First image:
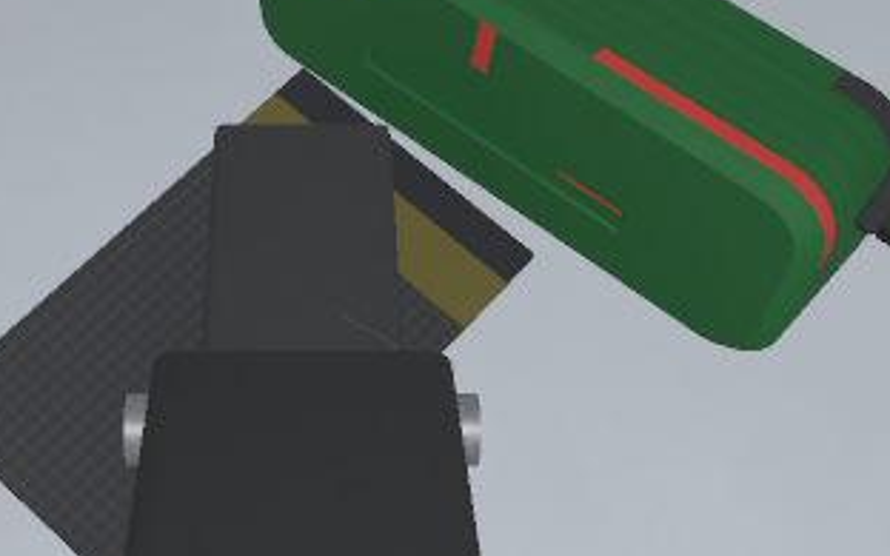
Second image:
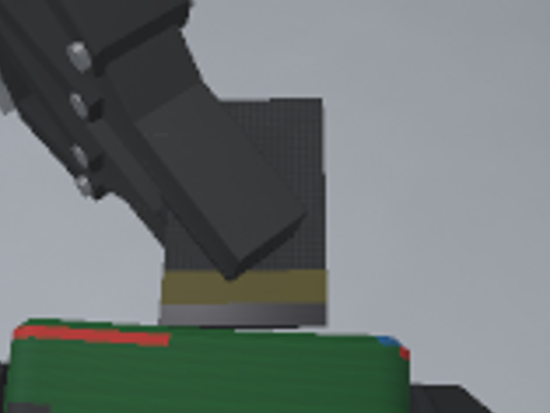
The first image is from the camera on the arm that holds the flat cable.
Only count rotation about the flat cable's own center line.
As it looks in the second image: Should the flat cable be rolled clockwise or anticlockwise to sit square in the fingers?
Clockwise
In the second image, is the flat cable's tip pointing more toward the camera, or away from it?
Toward
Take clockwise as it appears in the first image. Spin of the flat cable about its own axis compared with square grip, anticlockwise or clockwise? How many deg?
14 degrees clockwise
